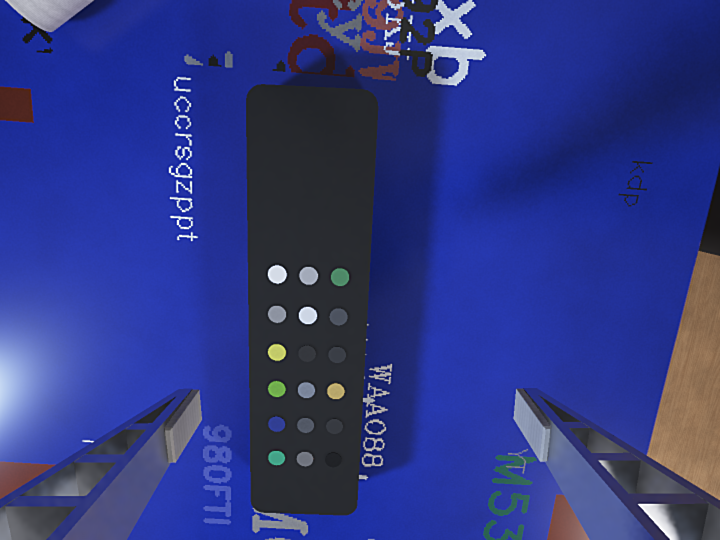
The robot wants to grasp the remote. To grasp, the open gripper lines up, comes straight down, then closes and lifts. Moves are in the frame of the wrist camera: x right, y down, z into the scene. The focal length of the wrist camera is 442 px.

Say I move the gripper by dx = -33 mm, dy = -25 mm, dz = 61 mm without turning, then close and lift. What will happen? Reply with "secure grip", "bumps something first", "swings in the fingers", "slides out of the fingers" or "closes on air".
secure grip

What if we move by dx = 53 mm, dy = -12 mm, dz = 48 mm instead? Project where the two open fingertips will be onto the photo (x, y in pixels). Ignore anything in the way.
(380, 335) and (606, 335)

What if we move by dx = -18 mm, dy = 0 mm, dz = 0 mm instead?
(138, 404) and (451, 403)

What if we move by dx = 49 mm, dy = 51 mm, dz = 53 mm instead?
(369, 489) and (589, 488)
